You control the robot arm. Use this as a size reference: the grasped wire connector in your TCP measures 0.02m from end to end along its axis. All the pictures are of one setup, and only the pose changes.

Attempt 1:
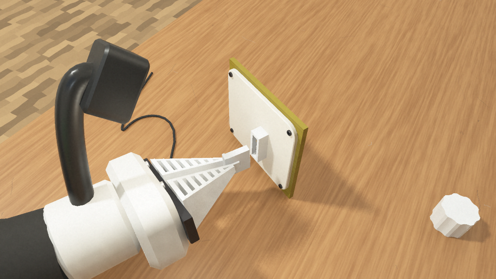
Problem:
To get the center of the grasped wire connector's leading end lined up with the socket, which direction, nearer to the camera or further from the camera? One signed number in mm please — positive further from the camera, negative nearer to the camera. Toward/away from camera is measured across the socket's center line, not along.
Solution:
3
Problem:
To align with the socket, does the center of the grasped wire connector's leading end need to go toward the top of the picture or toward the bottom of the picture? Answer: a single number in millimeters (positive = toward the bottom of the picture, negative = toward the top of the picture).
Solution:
-4
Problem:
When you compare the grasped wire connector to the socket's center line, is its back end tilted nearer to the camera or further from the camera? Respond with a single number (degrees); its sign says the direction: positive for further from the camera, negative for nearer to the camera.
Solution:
8
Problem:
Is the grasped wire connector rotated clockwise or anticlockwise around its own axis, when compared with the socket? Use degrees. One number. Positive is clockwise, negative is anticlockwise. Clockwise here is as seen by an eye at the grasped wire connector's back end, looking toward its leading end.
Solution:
1
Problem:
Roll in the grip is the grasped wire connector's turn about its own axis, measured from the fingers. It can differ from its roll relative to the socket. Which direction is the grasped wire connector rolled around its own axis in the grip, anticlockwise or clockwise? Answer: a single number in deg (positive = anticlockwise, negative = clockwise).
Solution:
-24
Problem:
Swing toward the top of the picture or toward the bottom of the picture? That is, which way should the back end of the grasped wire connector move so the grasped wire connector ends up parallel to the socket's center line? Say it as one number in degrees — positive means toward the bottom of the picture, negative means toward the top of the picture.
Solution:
5

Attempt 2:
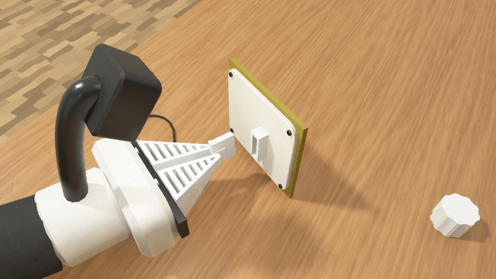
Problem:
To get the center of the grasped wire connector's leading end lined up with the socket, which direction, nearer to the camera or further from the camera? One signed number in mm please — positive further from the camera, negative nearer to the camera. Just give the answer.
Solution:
-10
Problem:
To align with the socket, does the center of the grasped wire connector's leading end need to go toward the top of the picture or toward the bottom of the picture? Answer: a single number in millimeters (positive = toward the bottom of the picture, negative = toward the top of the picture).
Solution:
10
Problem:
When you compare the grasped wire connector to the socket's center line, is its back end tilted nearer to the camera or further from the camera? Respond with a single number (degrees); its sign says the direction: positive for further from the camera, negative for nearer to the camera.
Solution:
0
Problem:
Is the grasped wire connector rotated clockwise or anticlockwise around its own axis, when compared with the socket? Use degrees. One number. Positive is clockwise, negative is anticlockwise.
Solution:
-5
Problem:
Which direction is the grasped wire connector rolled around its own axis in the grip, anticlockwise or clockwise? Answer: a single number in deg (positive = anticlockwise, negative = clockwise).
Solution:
0
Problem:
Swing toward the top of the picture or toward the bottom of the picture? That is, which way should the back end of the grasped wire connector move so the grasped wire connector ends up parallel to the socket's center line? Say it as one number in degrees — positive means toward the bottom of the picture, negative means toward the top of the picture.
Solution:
0

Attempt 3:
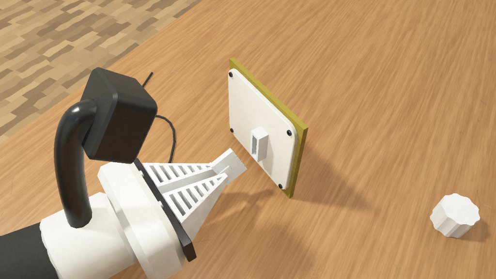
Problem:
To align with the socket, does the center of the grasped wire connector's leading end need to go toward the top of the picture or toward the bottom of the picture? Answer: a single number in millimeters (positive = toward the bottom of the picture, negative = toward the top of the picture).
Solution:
-2
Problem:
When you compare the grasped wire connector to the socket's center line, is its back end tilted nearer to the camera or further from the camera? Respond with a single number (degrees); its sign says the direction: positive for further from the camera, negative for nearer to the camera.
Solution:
21
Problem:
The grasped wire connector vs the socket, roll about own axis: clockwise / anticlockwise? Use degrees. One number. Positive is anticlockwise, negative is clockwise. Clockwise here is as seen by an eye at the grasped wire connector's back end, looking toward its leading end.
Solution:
19
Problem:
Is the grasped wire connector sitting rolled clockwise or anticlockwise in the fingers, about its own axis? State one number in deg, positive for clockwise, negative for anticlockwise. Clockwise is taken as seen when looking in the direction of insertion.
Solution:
-10
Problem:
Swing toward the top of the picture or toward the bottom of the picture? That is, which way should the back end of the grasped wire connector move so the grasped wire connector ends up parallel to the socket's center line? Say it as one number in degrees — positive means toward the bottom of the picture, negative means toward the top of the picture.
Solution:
-11

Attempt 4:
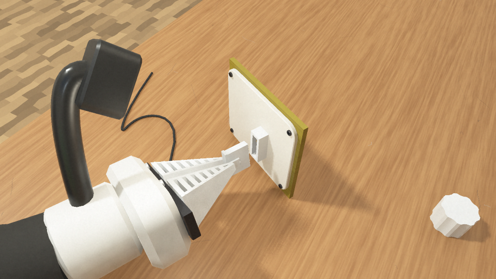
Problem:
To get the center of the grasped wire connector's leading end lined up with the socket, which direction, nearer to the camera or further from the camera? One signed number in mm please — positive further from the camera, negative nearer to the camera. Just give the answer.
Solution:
2
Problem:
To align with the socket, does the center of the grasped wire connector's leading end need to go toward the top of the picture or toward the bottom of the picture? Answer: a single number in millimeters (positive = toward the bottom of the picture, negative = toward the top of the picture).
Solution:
-2
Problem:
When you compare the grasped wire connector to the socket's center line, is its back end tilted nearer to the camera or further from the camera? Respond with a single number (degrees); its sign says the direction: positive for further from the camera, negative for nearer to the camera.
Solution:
0
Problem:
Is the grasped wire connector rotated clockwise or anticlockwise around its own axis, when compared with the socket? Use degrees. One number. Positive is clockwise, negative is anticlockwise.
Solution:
-10
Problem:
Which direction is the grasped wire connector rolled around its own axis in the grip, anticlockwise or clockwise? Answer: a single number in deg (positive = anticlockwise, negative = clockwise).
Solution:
-18
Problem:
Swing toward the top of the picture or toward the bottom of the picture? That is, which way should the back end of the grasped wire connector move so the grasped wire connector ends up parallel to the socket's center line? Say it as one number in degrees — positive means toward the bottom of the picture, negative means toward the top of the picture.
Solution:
0

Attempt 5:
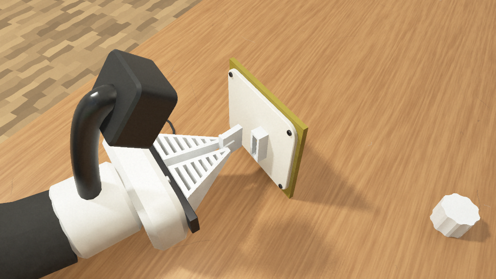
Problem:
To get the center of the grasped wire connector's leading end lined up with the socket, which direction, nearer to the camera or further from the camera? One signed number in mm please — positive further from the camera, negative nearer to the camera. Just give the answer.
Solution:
-10
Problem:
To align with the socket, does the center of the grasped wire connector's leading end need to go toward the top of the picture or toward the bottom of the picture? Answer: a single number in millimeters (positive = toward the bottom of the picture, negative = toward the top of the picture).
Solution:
13
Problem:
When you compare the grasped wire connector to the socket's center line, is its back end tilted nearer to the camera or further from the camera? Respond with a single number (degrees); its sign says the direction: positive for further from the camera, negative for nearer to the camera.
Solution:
-5
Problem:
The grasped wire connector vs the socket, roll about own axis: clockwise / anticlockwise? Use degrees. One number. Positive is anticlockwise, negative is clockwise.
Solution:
-1
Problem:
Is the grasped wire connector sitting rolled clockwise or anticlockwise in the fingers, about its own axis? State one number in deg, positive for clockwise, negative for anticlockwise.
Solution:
0
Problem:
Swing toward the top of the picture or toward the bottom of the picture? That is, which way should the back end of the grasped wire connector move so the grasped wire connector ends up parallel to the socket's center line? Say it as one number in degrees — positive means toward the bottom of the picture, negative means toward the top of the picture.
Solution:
-6

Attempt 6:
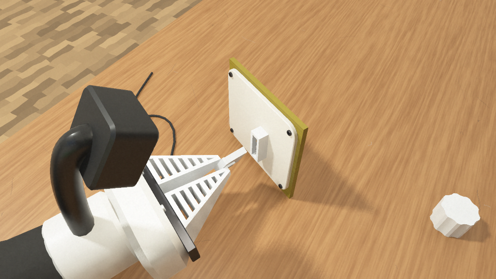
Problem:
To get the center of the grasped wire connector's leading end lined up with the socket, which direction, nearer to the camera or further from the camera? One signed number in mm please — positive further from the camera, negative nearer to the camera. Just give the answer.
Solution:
0
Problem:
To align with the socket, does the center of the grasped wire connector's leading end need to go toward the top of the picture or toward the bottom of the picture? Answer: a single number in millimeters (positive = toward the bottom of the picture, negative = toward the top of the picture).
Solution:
0
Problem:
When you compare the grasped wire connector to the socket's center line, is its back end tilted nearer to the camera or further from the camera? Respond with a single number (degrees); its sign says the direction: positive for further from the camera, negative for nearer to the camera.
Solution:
-5
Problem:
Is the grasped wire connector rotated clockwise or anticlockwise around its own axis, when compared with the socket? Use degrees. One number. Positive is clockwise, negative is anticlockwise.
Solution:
25
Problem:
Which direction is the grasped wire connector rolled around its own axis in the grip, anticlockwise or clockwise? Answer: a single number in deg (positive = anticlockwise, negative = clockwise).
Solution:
-25
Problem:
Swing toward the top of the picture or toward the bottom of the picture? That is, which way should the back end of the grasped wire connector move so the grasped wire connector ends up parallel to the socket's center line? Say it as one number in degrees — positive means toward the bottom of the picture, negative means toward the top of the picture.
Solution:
-3

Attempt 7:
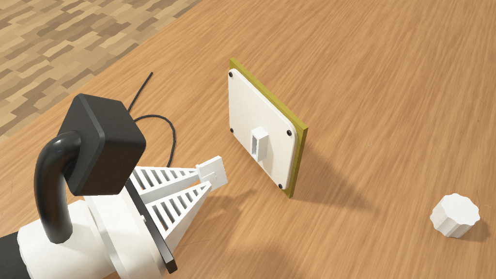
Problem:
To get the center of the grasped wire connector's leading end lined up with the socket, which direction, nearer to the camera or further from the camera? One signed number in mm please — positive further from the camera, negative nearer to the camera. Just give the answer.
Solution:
-11
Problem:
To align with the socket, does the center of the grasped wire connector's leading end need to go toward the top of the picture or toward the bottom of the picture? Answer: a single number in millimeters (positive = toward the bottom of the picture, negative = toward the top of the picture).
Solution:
-4
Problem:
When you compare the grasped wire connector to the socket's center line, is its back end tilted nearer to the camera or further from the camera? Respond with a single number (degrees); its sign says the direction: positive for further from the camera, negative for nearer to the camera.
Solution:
-4
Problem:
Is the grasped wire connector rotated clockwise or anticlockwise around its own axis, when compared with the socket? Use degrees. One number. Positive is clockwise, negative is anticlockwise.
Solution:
-26
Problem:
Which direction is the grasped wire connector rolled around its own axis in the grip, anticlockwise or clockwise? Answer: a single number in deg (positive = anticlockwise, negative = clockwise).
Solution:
26
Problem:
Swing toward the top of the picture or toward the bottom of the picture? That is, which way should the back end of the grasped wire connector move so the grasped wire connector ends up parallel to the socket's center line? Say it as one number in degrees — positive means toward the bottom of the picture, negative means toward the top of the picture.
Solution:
1

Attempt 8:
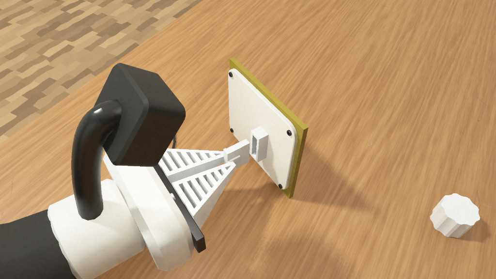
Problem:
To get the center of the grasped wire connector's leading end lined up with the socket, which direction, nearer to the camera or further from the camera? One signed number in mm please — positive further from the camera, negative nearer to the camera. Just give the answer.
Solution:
0
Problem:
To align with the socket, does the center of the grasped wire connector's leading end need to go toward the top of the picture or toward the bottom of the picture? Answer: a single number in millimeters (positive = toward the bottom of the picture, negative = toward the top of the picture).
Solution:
0
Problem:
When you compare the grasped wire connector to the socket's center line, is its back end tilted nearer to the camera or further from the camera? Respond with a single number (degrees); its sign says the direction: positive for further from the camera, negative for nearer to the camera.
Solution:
0
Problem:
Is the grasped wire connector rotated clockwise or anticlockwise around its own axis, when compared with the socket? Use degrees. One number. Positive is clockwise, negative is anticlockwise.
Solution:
0
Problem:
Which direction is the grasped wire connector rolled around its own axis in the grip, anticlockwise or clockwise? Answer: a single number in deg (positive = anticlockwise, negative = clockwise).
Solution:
0
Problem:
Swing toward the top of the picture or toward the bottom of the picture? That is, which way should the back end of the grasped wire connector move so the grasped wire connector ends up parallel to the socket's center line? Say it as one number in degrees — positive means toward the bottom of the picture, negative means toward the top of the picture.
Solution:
0
